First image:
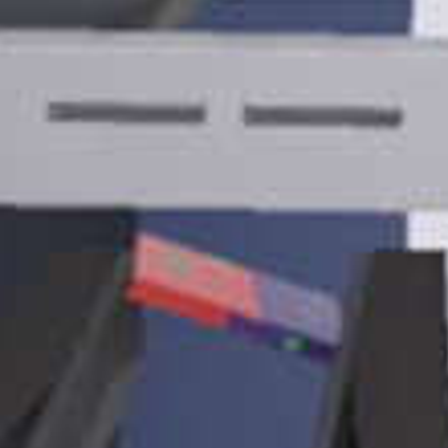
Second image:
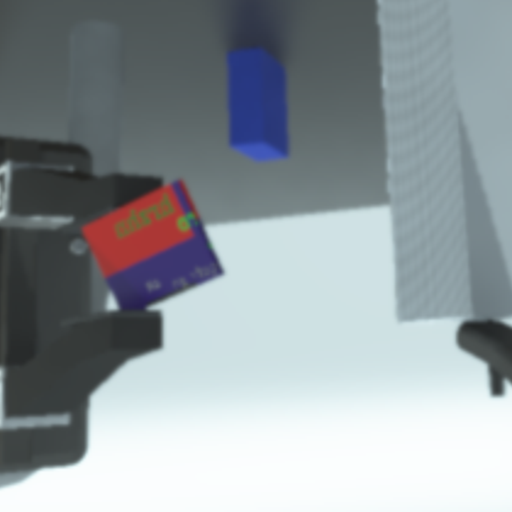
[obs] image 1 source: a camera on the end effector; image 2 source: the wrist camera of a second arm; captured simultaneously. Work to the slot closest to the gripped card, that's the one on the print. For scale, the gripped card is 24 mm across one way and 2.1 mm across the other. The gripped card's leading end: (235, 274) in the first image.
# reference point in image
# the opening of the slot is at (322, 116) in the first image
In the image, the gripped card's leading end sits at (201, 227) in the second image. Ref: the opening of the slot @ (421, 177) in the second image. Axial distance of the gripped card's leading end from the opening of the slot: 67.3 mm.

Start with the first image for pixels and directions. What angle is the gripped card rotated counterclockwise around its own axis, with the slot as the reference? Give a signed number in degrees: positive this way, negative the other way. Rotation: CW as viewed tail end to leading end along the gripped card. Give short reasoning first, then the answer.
Across its leading end, its midline runs from (137, 240) to (331, 308)
Matched to the slot, that would run from (129, 278) to (338, 271)
So it's rolled about 20° clockwise
So: -20
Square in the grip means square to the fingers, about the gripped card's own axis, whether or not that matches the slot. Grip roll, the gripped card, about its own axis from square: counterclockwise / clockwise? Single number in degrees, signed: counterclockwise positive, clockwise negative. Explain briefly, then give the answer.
Across its leading end, its midline runs from (137, 240) to (331, 308)
Square in the fingers, that would run from (129, 278) to (338, 271)
So it's rolled about 21° clockwise
So: -21
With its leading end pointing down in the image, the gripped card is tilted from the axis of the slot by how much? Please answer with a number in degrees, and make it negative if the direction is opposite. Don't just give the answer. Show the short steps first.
Leading end at (235, 274)
30 mm back along its center line: (246, 322)
If it were straight, that would be at (173, 361)
The difference has a component of 35.6 px up in the image
At about 10.12 px/mm, that's 35.6 / 10.12 = 3.5 mm
Its tail end leans asin(3.5 / 30) = 7° that way, so its leading end points down in the image
So: 7
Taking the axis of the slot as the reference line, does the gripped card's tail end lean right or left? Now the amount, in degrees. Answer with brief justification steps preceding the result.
Leading end at (235, 274)
30 mm back along its center line: (246, 322)
If it were straight, that would be at (173, 361)
The difference has a component of 70.2 px right
At about 10.1 px/mm, that's 70.2 / 10.1 = 7.0 mm
Its tail end leans asin(7.0 / 30) = 13° that way, so its leading end points left
So: 13 deg right
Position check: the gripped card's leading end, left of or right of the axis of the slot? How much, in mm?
0.1 mm left
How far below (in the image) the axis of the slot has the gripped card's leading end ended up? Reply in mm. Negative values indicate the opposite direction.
5.8
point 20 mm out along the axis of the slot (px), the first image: (301, 142)
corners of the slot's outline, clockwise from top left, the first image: (242, 104), (402, 107), (402, 128), (242, 125)
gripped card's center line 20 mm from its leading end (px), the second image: (139, 256)
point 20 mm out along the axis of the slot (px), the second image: (339, 193)
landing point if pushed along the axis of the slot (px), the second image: (439, 180)
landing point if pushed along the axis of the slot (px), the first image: (321, 153)
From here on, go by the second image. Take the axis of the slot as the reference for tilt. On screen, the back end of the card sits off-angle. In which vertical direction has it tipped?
Down
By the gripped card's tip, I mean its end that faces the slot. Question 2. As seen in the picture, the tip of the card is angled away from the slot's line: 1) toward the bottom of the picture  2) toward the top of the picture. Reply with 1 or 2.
2
